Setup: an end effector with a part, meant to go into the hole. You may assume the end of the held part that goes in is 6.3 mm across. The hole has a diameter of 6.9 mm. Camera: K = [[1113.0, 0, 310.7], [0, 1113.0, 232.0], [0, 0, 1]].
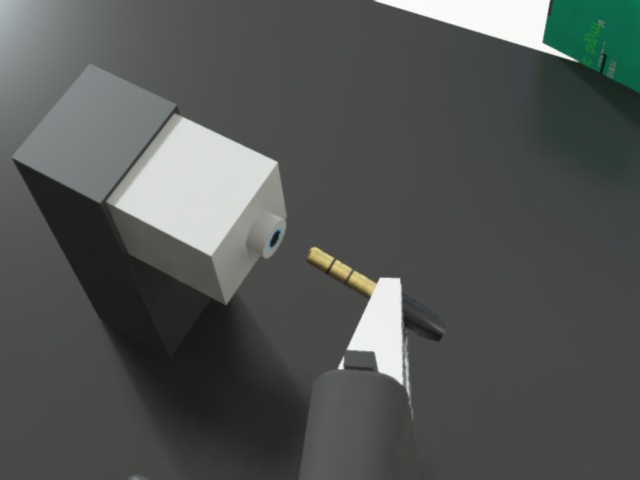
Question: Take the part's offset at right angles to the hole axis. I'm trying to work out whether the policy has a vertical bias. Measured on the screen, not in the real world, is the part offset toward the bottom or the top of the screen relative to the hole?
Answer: Top
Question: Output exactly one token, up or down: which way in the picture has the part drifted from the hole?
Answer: up
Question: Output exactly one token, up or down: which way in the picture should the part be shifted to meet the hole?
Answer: down
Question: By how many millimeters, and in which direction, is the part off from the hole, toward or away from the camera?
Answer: 4.4 mm away from the camera
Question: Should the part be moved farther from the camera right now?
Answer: No
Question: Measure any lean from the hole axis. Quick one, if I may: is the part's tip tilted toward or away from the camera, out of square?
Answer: Toward
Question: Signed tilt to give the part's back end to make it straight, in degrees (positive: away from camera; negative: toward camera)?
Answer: -13°
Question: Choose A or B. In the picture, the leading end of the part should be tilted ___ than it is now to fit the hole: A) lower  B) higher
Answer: A
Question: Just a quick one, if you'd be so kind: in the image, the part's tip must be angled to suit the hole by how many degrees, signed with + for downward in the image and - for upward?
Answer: +4°
